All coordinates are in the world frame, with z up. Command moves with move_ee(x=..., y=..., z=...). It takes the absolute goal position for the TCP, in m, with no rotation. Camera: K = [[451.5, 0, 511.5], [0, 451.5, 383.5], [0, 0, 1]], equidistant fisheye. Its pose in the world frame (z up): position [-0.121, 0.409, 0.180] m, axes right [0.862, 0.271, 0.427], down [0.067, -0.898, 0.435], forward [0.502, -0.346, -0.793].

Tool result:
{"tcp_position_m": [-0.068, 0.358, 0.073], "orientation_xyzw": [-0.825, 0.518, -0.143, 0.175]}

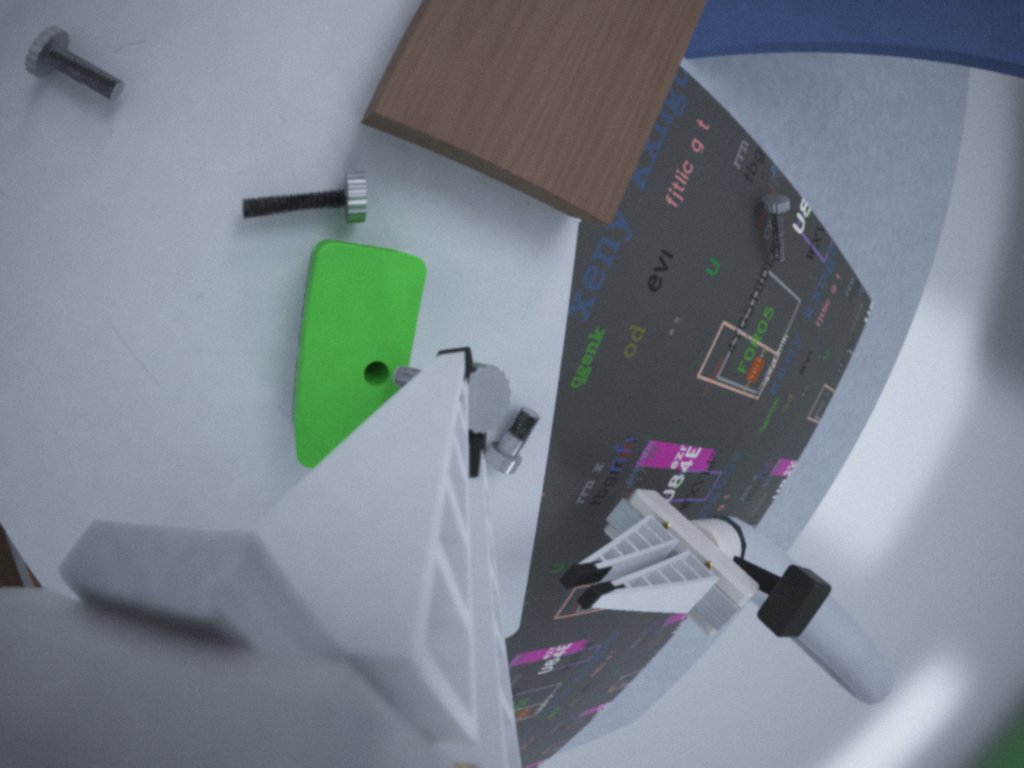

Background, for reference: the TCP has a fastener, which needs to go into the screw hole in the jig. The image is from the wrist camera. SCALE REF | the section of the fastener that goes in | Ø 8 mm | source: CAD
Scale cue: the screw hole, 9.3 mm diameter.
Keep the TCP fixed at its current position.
move_ee(x=-0.068, y=0.358, z=0.073)
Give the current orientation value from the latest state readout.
[-0.825, 0.518, -0.143, 0.175]
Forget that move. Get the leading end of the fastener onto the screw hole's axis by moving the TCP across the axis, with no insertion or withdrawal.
move_ee(x=-0.076, y=0.357, z=0.073)
